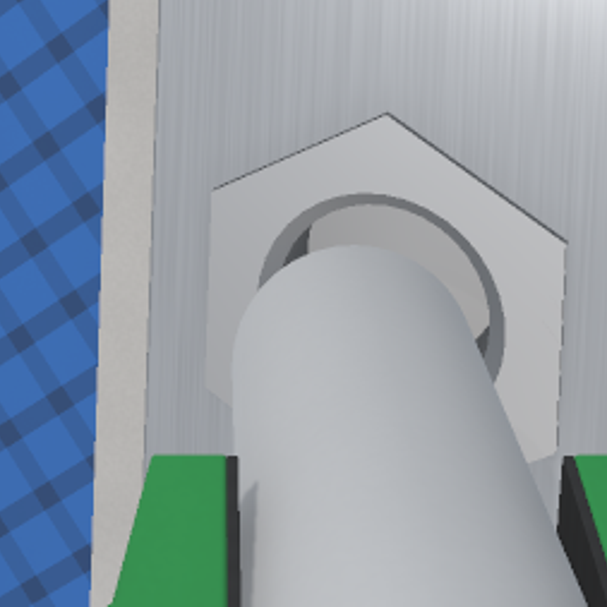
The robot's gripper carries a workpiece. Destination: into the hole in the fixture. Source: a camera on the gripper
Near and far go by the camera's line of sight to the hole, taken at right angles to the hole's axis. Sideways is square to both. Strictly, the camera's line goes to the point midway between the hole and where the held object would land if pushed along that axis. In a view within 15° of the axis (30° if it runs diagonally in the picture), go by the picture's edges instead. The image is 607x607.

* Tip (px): [353, 366]
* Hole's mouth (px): [378, 318]
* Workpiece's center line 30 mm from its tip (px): [392, 543]
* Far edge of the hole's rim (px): [335, 409]
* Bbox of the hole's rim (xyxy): [273, 210, 487, 425]
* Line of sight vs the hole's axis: 26°
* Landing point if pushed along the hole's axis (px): [409, 247]
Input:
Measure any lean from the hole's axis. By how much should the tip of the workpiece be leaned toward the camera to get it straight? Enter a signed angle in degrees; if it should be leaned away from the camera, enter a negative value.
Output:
9°
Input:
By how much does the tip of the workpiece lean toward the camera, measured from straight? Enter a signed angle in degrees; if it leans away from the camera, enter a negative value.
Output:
-9°
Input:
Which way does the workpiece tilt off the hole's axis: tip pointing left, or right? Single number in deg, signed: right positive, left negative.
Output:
-15
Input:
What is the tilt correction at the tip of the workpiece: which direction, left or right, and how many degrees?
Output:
Right, 15°
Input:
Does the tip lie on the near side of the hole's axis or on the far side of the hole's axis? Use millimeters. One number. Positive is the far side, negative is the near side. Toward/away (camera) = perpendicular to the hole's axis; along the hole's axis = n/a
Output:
-10
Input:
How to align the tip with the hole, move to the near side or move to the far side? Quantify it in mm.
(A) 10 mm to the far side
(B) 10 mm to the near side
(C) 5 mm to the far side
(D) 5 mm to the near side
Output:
A
